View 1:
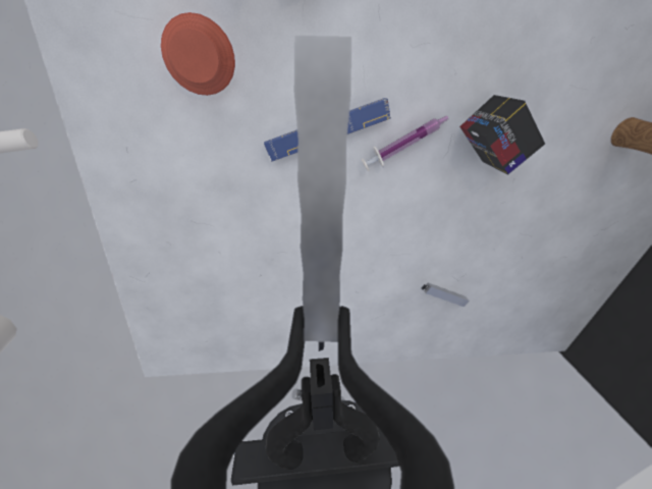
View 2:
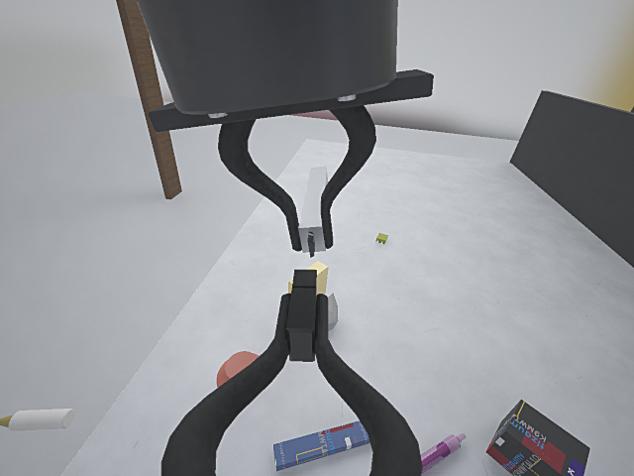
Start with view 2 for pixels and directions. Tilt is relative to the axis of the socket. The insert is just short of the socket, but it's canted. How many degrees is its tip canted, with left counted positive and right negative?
+2°
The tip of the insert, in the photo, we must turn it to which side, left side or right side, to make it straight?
right
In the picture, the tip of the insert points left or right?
left
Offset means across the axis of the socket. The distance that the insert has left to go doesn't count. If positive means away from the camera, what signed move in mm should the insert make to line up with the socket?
+1.1 mm
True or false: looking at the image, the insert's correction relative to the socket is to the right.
False
